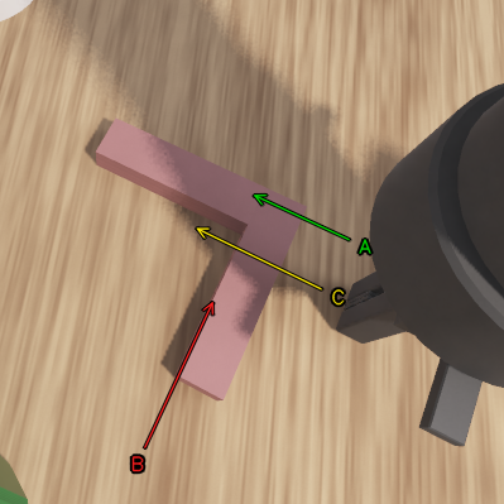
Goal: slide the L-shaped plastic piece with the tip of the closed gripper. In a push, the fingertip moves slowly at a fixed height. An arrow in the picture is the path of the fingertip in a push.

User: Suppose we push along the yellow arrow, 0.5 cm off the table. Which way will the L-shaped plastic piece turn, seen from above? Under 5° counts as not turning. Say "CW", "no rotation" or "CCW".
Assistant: no rotation
